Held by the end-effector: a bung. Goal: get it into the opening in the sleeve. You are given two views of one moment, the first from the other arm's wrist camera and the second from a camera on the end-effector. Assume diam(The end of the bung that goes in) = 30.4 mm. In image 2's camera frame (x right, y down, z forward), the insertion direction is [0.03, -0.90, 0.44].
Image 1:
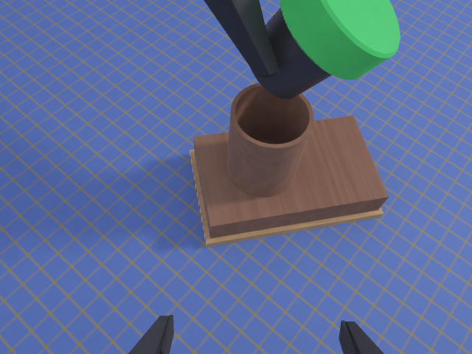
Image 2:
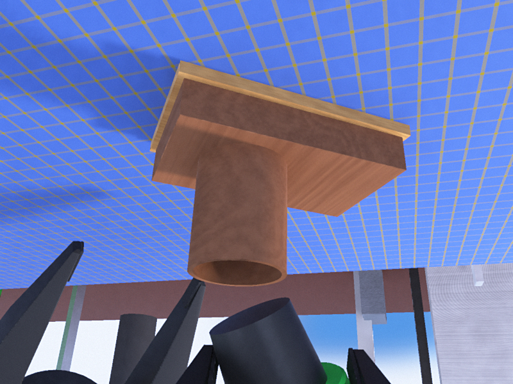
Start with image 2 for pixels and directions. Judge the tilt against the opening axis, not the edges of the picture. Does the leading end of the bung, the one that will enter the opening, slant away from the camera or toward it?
toward
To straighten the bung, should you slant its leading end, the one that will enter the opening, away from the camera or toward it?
away
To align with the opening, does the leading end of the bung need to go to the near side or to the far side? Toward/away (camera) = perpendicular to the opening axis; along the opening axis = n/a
Far side
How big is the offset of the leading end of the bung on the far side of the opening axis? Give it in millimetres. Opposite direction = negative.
-8.7
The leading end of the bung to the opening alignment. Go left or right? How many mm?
4.7 mm left
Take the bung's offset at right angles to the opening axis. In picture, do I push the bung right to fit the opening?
No
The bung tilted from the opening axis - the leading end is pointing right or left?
Left
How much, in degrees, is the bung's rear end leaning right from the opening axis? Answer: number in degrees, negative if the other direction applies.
24
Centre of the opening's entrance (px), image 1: (272, 113)
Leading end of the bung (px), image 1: (275, 68)
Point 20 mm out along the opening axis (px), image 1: (279, 78)
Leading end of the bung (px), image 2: (249, 315)
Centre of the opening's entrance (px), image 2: (237, 273)
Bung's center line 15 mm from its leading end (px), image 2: (267, 360)
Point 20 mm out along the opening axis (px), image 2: (234, 333)
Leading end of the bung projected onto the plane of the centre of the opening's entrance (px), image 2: (251, 267)
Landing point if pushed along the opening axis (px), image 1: (270, 94)
